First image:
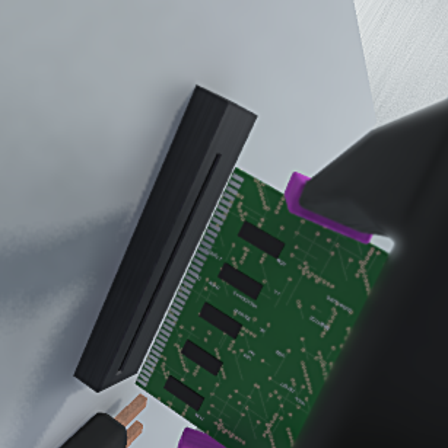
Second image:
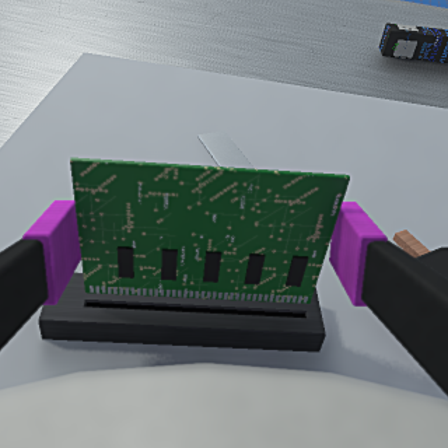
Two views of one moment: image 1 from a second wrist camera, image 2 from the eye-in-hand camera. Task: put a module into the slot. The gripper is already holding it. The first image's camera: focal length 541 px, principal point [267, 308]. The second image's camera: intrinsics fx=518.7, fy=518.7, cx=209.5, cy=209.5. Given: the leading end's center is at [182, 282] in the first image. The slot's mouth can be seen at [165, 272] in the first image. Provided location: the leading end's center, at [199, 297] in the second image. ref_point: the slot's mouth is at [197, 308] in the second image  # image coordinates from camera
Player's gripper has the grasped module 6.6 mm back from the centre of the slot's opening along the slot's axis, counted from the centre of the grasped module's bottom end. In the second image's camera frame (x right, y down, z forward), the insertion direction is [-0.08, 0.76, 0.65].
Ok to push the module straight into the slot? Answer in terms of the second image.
Yes. It's lined up and straight, so guide it straight in.
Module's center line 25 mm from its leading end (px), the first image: [248, 324]
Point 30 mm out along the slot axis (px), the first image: [244, 322]
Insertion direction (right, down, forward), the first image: [-0.83, -0.52, 0.21]
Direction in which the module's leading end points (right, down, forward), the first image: [-0.83, -0.52, 0.21]
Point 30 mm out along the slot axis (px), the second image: [204, 249]
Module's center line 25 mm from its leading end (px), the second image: [204, 246]
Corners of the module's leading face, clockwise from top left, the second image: [91, 289], [304, 300], [305, 303], [90, 293]
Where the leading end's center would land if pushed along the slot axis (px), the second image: [197, 309]
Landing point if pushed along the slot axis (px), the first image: [165, 272]
